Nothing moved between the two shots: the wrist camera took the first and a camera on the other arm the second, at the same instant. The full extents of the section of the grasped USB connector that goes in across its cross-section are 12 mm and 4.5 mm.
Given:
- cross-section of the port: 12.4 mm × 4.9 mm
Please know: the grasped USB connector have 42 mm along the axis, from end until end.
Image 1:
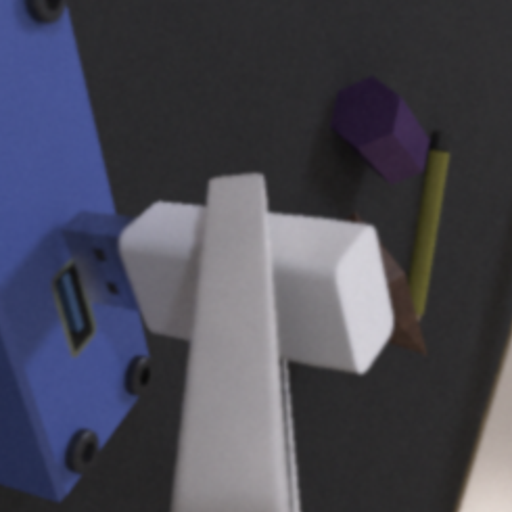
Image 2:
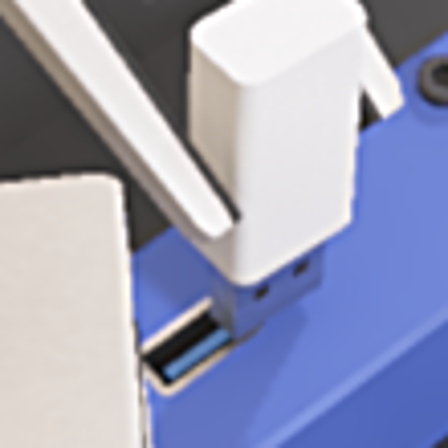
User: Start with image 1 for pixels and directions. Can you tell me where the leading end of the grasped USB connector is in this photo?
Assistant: (84,256)
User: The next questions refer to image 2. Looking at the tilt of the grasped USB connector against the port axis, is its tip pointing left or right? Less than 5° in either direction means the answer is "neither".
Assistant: neither
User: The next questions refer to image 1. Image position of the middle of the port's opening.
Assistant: (74,307)
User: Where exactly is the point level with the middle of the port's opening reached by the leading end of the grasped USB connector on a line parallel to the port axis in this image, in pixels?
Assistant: (69,254)
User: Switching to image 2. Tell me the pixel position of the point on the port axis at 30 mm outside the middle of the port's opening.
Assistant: (190,200)
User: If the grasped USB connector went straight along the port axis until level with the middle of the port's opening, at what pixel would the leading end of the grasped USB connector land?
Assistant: (266,310)
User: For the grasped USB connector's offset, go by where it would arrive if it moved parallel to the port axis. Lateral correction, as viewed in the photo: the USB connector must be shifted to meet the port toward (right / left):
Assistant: Left
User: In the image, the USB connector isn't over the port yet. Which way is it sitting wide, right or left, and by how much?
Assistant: Right, 7.3 mm
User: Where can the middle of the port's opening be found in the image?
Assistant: (198,339)
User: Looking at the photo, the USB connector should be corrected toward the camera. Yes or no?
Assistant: Yes
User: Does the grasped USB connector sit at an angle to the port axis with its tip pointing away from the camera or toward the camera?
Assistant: toward
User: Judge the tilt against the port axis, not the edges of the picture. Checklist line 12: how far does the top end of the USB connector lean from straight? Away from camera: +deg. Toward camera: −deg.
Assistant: 10.3°
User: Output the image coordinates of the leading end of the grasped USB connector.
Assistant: (266,300)
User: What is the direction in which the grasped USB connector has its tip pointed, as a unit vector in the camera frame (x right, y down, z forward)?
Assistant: [0.02, 0.64, 0.77]
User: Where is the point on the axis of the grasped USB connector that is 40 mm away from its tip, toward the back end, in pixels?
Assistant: (277,39)
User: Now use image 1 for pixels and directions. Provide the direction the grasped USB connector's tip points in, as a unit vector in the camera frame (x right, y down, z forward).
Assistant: [-0.83, -0.10, 0.55]
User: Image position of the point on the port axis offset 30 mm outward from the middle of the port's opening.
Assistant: (274,350)
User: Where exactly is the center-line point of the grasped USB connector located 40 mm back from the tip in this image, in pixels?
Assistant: (350,297)
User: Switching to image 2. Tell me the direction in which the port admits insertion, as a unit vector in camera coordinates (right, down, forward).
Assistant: [0.06, 0.49, 0.87]
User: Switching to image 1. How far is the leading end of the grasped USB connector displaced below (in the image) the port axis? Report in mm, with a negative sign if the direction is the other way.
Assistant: -7.0
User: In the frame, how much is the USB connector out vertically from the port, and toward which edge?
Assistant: 7.0 mm, toward the top edge
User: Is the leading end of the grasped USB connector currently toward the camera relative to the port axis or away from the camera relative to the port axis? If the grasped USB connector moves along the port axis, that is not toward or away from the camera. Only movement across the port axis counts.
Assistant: toward
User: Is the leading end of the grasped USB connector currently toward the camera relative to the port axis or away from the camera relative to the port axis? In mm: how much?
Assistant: toward, 3.9 mm
